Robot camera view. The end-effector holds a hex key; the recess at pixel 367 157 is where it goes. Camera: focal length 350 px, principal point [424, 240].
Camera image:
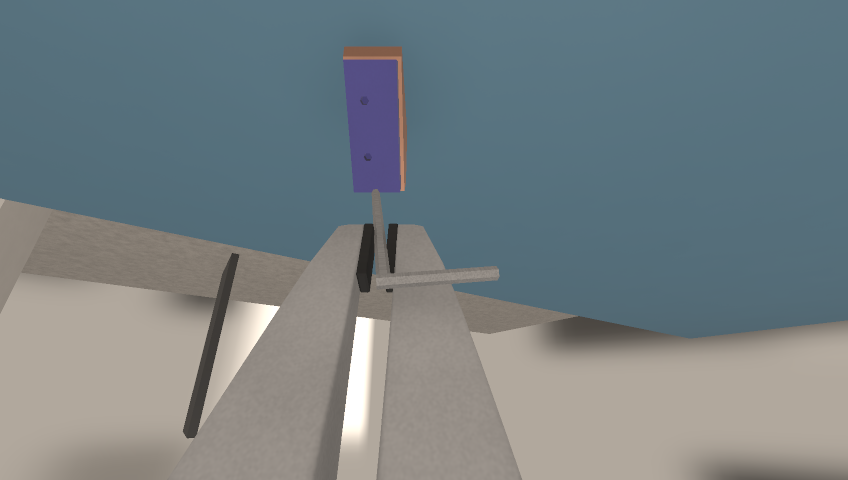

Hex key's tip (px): [375, 192]

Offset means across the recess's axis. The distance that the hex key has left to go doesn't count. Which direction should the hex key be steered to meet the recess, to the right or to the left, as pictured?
It should be steered to the left.

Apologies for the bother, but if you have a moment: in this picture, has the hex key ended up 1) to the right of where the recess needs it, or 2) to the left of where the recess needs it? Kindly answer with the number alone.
1

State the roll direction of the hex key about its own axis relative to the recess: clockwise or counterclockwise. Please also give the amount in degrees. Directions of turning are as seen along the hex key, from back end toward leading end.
Can't tell exactly from this view: somewhere between 21° clockwise and 13° counterclockwise. I'd look again from closer, or from another side.

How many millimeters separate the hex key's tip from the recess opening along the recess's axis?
Hard to tell from nearly end-on: roughly 16 to 34 mm. A side view would help.

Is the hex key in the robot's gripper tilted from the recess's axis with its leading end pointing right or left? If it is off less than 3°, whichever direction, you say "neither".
Left

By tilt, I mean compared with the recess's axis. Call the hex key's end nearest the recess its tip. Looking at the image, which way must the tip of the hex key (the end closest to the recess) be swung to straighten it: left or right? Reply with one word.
right

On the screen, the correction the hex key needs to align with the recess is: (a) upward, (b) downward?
(a) upward
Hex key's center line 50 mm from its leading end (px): [380, 243]
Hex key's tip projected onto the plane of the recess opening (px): [383, 176]
